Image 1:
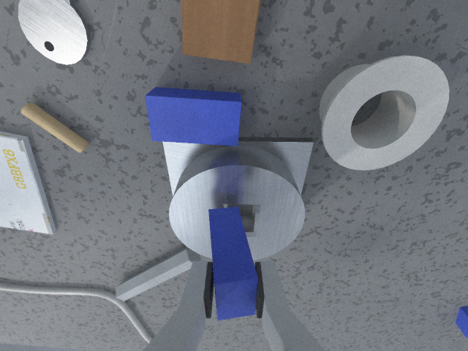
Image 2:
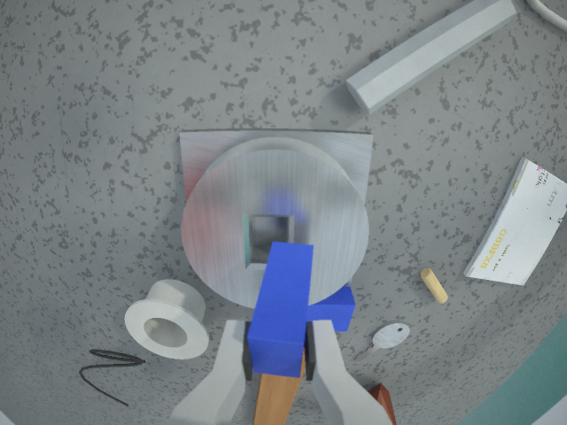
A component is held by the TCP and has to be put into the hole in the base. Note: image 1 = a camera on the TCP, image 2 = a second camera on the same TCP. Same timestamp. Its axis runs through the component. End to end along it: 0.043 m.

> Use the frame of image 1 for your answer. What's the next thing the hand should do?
Tilt the component's tail end 8° to the left and 6° further from the camera, pivoting on its tip. Move the component 9.6 mm to the right and 5.2 mm further from the camera. Then guide it straight in.

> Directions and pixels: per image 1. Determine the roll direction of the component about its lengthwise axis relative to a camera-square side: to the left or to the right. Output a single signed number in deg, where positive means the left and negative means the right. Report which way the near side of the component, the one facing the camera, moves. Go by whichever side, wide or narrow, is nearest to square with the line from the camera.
-5
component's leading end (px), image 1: (224, 224)
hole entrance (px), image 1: (241, 221)
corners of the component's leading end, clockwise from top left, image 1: (208, 209), (238, 206), (238, 237), (210, 240)
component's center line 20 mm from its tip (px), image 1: (228, 252)
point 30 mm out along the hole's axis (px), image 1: (242, 269)
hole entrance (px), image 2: (268, 244)
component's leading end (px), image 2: (292, 264)
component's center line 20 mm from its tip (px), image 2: (286, 302)
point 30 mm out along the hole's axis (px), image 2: (266, 294)
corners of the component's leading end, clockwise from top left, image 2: (272, 241), (313, 244), (310, 285), (273, 281)
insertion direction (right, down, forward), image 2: [0.00, -0.45, 0.89]
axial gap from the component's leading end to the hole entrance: 6.9 mm
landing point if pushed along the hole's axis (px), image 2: (292, 254)
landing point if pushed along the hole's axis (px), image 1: (224, 215)
